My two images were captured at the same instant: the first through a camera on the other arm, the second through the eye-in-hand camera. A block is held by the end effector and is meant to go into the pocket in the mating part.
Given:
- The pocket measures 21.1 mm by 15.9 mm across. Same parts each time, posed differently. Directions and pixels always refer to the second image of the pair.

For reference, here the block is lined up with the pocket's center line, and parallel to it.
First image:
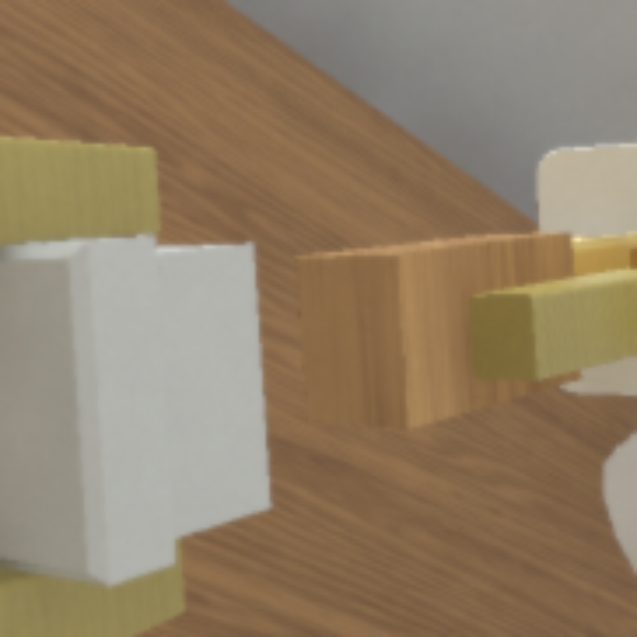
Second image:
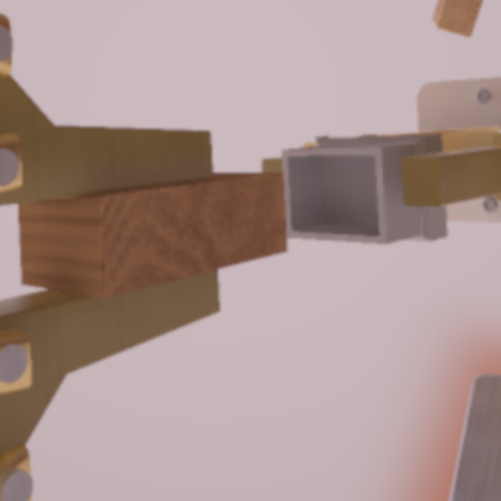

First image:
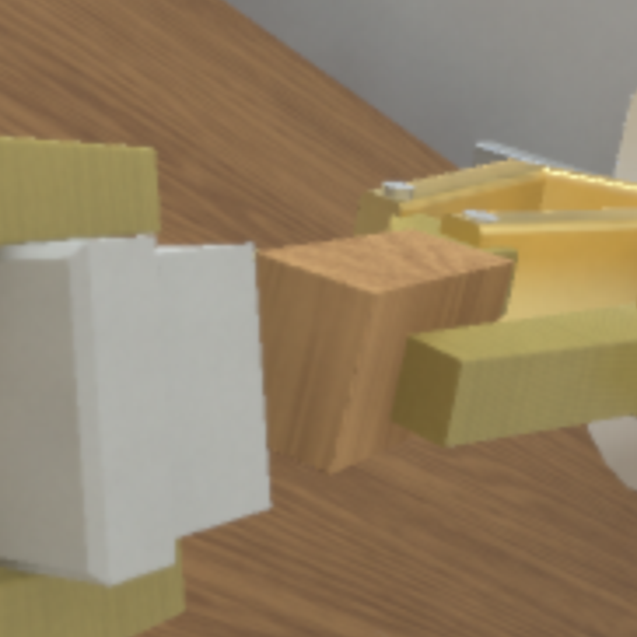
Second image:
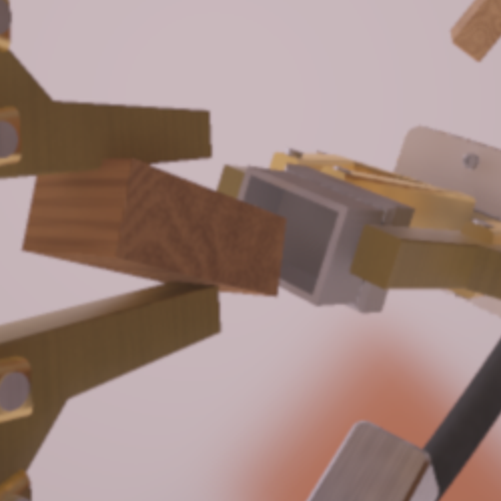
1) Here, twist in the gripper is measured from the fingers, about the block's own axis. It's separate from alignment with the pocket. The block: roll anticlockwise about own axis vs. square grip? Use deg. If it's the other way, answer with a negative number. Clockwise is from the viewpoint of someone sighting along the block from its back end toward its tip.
0
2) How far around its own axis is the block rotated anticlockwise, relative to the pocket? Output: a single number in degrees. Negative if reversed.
19
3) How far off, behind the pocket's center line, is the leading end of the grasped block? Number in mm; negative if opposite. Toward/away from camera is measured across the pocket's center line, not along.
1.3
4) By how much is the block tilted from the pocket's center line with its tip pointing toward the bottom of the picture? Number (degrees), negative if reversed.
9

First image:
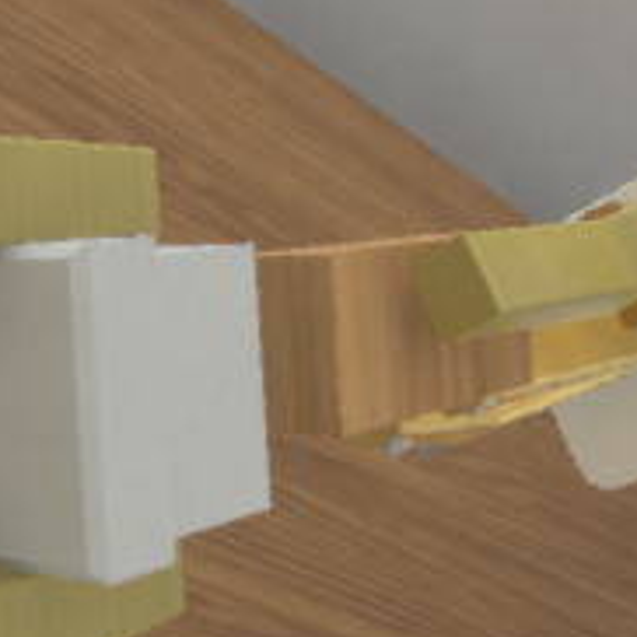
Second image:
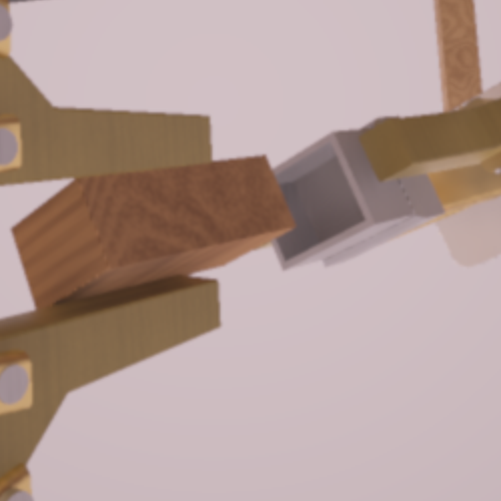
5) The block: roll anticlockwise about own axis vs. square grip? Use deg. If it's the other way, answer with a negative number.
25
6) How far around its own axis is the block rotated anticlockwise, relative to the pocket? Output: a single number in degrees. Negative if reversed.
0
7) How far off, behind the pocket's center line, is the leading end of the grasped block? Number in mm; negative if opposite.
1.0
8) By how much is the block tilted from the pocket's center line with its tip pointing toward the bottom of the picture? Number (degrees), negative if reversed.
0

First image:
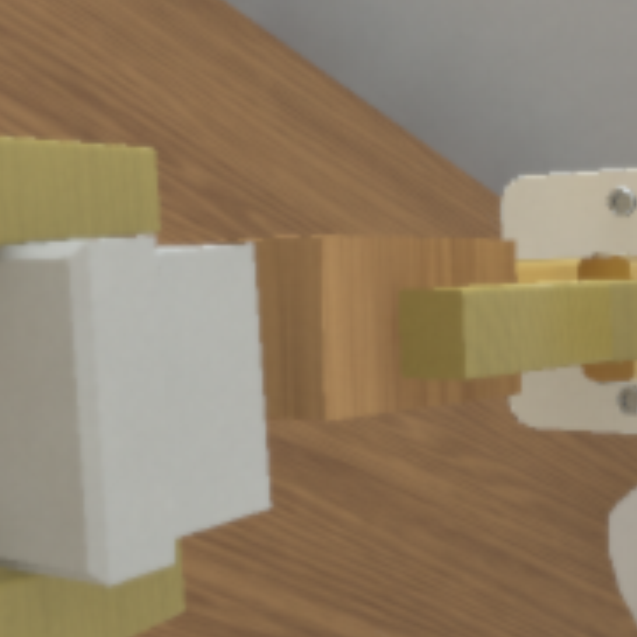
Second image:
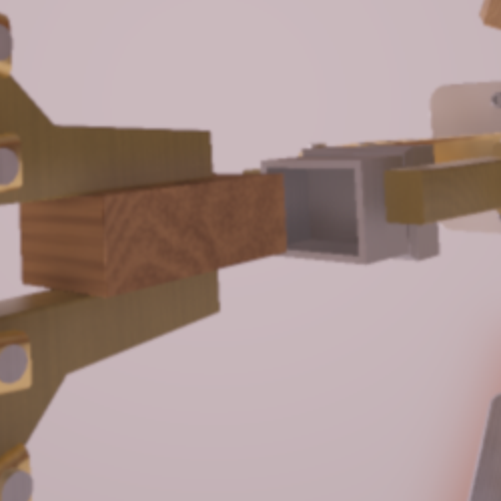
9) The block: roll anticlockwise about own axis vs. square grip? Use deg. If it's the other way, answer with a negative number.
0
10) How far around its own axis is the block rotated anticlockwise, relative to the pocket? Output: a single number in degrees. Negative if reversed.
0
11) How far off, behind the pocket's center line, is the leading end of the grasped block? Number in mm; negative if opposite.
2.4

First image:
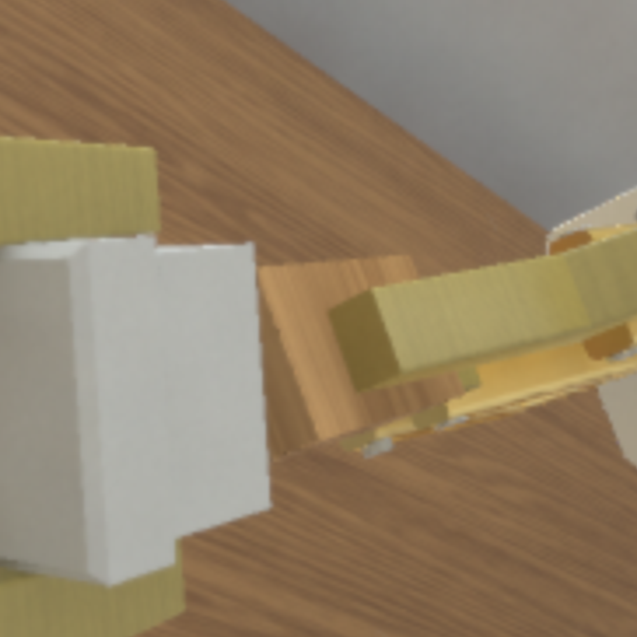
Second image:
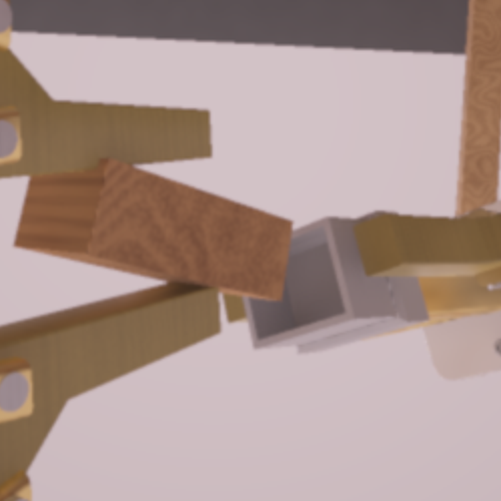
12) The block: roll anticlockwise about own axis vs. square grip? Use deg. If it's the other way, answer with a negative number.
1
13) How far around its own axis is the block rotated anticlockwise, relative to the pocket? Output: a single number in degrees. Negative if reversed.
-20
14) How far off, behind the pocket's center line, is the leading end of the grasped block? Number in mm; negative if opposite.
-0.8
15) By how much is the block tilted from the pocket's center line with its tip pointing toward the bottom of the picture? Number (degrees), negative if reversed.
10

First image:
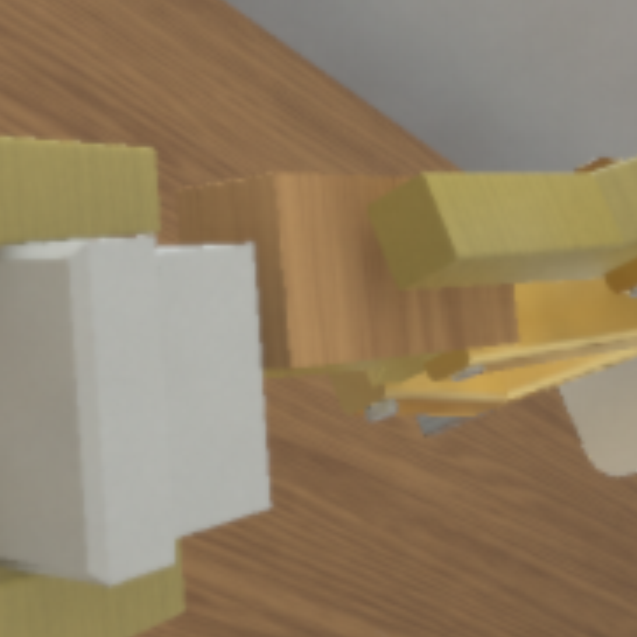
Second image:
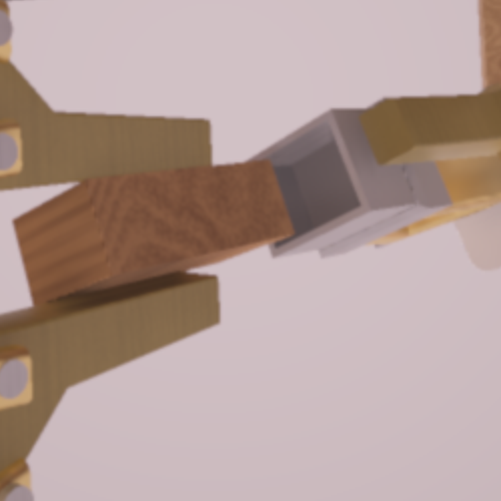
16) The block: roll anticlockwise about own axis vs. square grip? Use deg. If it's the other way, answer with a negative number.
19
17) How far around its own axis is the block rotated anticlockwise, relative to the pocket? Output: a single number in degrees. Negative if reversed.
-4
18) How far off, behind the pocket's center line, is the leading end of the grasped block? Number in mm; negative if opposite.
8.1
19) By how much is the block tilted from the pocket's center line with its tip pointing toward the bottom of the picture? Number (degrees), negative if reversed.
-2
